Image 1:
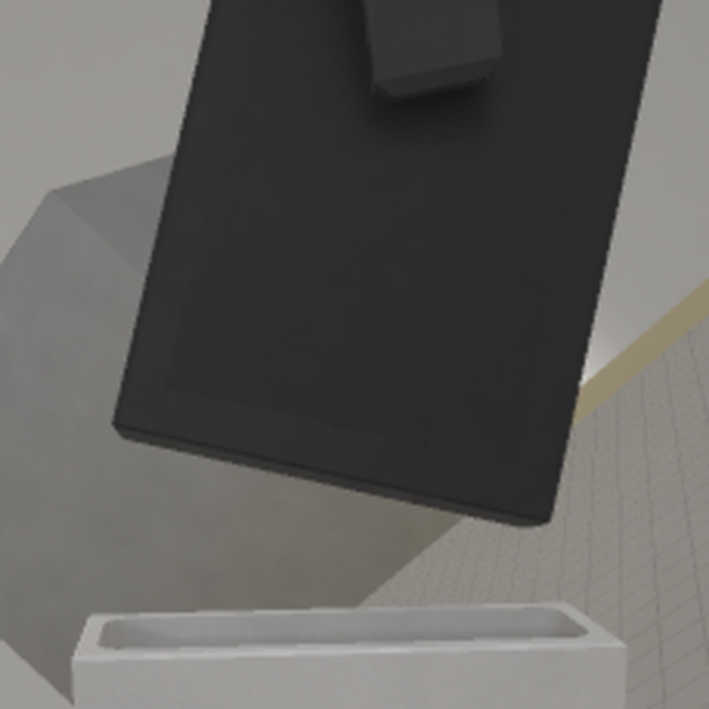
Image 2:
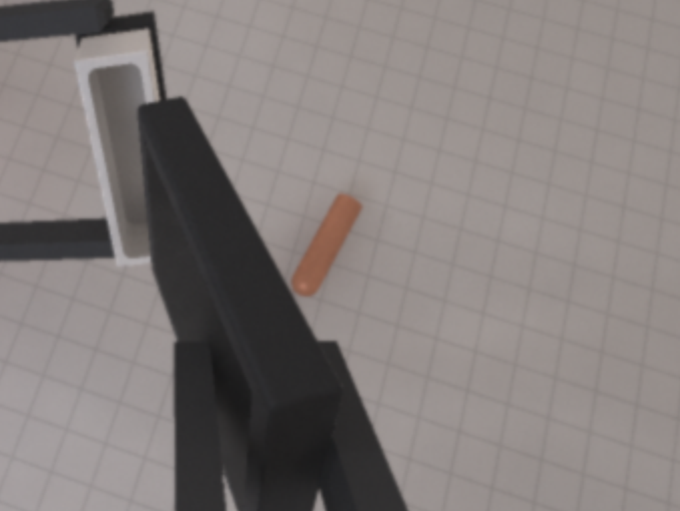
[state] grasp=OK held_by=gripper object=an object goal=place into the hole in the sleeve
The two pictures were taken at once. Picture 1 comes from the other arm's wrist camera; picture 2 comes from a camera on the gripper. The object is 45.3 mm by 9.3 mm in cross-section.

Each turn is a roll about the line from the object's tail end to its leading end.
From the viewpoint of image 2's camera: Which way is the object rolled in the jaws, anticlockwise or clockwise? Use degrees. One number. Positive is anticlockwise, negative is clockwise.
+2

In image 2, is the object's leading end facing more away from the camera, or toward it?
Away
